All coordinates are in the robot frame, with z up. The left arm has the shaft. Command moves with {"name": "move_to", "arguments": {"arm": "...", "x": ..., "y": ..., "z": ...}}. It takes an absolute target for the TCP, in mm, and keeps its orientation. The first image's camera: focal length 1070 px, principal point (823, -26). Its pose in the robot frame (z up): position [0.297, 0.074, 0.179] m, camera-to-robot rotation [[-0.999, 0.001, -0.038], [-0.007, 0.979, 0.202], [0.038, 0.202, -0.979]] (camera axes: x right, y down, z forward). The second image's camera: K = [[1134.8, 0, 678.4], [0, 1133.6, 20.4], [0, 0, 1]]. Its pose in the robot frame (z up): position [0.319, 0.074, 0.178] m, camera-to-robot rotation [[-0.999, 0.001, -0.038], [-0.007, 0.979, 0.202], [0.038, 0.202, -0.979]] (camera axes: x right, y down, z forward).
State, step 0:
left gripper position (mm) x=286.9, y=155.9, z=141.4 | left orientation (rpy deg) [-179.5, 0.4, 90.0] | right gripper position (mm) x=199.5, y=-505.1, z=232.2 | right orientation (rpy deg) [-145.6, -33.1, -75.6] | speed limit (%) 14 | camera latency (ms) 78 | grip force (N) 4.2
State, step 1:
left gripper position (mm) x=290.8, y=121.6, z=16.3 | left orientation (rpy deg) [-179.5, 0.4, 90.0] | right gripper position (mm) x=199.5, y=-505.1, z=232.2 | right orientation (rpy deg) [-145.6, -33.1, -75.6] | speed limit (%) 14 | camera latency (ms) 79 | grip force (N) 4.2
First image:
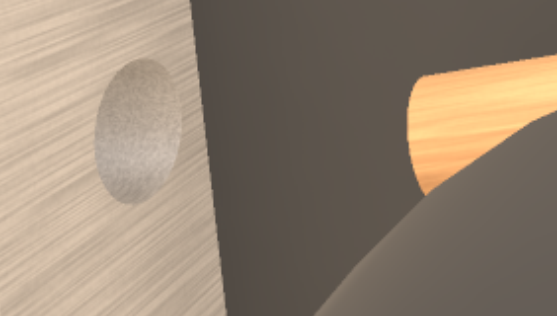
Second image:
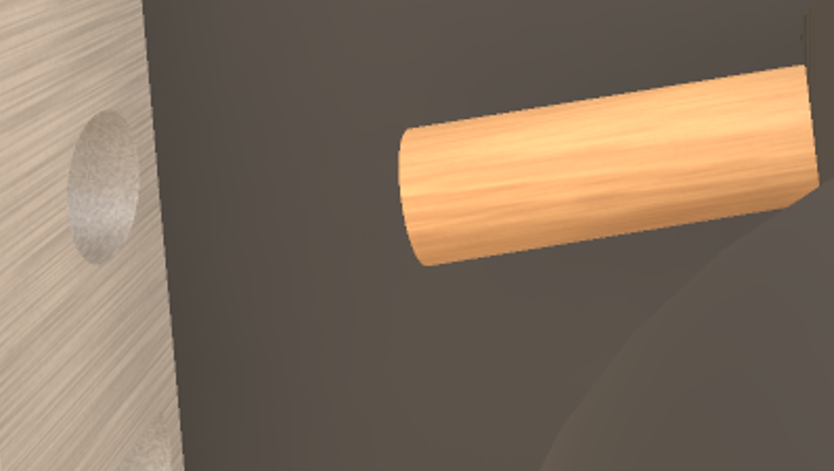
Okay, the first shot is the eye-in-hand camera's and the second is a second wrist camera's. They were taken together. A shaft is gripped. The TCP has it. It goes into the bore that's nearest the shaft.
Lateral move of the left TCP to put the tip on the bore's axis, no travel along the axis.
{"name": "move_to", "arguments": {"arm": "left", "x": 290.8, "y": 121.1, "z": 12.6}}

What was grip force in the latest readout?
4.2 N

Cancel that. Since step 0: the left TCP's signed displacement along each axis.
x=3.9, y=-34.3, z=-125.1

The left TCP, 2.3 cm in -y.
{"name": "move_to", "arguments": {"arm": "left", "x": 290.8, "y": 98.6, "z": 16.3}}
